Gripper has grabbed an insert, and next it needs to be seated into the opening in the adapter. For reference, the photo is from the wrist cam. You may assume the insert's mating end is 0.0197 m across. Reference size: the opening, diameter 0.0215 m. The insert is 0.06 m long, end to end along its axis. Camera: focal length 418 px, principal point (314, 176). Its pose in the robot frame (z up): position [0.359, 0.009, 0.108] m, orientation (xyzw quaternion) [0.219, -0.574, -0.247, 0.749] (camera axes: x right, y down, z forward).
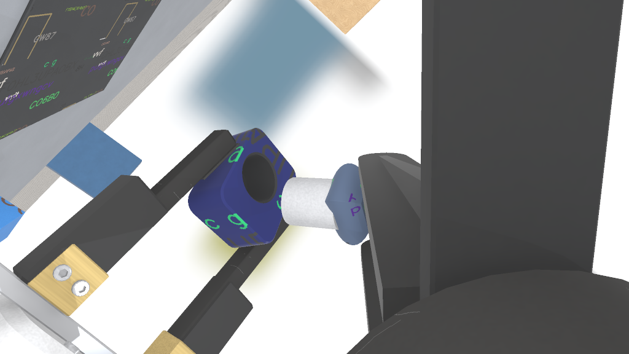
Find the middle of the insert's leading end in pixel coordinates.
(291, 201)

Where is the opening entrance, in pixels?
(260, 177)

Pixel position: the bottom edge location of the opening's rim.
(265, 201)

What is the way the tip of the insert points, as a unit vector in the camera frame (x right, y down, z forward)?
[-0.93, -0.04, 0.37]

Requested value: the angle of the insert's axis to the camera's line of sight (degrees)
65°

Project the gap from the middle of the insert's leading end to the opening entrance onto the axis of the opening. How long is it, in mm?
17.8 mm

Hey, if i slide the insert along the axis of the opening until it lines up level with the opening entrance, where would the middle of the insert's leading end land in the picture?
(258, 207)

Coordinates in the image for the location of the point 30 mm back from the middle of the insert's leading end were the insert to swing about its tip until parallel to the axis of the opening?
(355, 188)

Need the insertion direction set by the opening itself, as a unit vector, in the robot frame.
[-0.69, 0.63, -0.37]

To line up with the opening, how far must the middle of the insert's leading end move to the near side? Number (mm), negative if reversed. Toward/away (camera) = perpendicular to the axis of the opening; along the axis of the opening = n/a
-5.4

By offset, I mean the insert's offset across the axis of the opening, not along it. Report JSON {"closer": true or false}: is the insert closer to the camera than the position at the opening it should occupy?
{"closer": true}

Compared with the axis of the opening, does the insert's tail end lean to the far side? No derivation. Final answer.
yes

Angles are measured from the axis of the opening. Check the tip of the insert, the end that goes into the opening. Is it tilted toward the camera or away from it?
Toward the camera
